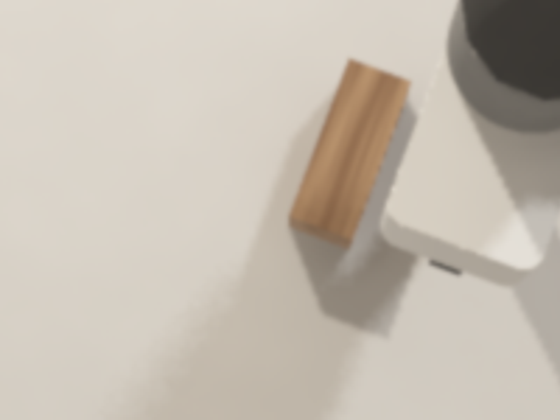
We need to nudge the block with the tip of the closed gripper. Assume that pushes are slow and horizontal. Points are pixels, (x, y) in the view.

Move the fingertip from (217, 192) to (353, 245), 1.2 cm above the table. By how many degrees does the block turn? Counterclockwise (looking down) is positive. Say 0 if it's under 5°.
42
